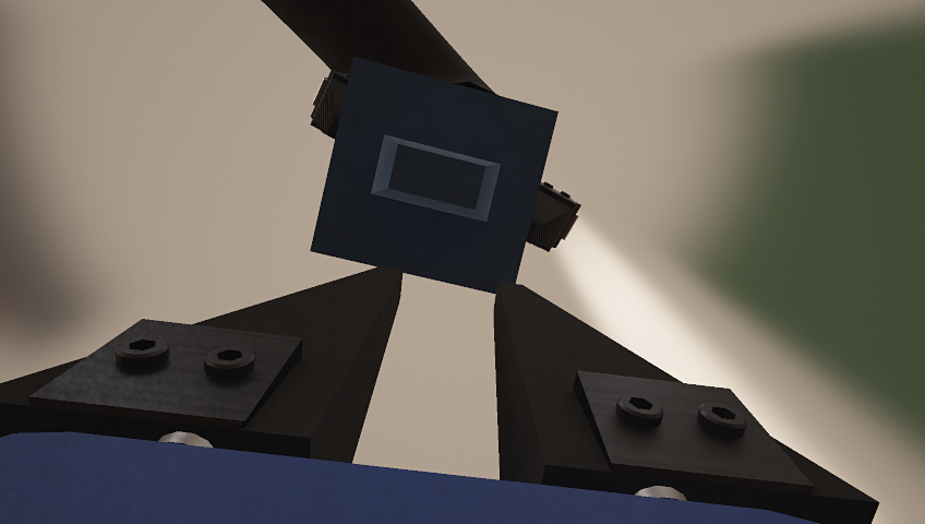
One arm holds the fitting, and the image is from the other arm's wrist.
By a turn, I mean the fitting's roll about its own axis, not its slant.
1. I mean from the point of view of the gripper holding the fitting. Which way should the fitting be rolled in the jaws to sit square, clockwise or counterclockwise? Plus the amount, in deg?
14° counterclockwise

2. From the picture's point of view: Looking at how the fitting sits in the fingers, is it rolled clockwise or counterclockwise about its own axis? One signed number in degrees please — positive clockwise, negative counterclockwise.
-14

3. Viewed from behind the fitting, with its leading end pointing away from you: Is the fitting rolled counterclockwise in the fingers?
No

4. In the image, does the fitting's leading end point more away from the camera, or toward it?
Toward
